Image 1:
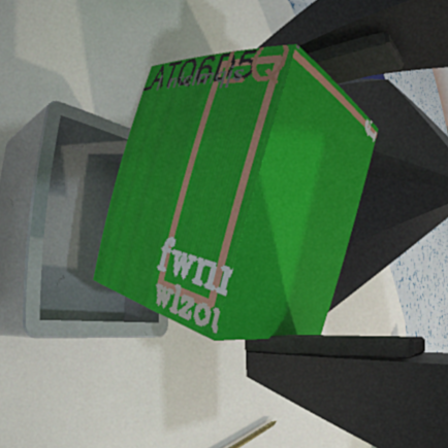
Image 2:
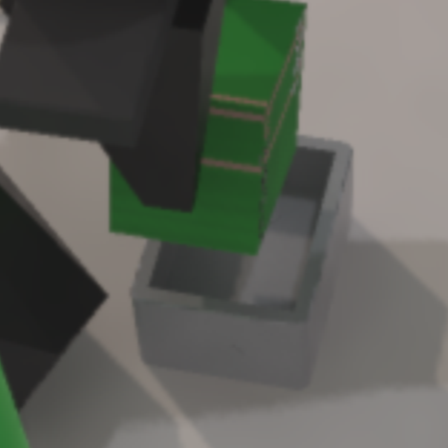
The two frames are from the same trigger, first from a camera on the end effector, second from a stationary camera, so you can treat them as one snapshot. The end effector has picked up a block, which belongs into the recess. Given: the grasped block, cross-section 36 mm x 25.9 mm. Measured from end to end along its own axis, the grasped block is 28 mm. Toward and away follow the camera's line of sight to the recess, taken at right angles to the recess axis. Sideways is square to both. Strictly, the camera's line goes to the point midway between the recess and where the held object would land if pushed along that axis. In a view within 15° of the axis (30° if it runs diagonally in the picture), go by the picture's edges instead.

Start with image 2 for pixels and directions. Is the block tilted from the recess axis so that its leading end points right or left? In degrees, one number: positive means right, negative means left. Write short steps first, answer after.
Leading end at (205, 188)
10 mm back along its center line: (207, 138)
If it were straight, that would be at (202, 150)
The difference has a component of 6.0 px right
At about 5.8 px/mm, that's 6.0 / 5.8 = 1.0 mm
Its rear end leans asin(1.0 / 10) = 6° that way, so its leading end points left
Final answer: -6

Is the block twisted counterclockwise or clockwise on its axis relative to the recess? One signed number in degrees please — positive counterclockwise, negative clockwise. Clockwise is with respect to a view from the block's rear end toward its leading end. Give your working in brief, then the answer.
Across its leading end, its midline runs from (134, 176) to (277, 199)
Matched to the recess, that would run from (134, 176) to (277, 200)
So it's rolled about 1° counterclockwise
Final answer: 1

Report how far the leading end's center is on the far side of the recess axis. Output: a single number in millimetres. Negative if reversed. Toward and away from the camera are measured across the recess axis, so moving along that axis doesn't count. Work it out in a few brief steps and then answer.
Image 2: leading end at (205, 188), recess at (243, 218)
Image 1: leading end at (178, 187), recess at (109, 223)
Let g be the gap along the axis, d the offset away from image 2's camera, and s the offset to the right in image 2
s ≈ -6.4 mm
In image 2 it looks 5.6 mm out along the axis: 0.63 g + 0.78 d + 0.01 s = 5.6
In image 1 it looks -2.7 mm across the axis (down is positive): 0.99 d - 0.14 s = -2.7
Solving: g = 13.5 mm, d = -3.6 mm
Final answer: -3.6

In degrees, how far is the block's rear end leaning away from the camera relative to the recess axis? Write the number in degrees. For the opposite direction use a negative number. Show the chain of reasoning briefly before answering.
Leading end at (205, 188)
10 mm back along its center line: (207, 138)
If it were straight, that would be at (202, 150)
The difference has a component of 13.7 px farther from the camera
At about 4.54 px/mm, that's 13.7 / 4.54 = 3.0 mm
Its rear end leans asin(3.0 / 10) = 17° that way, so its leading end points closer to the camera
Final answer: 17
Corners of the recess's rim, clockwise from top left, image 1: (60, 115), (166, 154), (158, 322), (39, 320)
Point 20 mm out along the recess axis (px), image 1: (183, 201)
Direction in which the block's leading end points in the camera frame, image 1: [-0.77, -0.32, 0.56]
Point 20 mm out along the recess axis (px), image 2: (238, 144)
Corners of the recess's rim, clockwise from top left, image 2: (195, 129), (336, 151), (293, 311), (147, 287)
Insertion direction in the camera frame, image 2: [0.03, 0.44, 0.90]
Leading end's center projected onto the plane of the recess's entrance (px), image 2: (209, 236)
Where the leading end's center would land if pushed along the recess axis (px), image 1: (132, 202)

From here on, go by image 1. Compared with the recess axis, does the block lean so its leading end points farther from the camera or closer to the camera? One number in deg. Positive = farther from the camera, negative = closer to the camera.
9

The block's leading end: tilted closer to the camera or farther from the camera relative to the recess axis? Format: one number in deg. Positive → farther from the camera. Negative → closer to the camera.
9
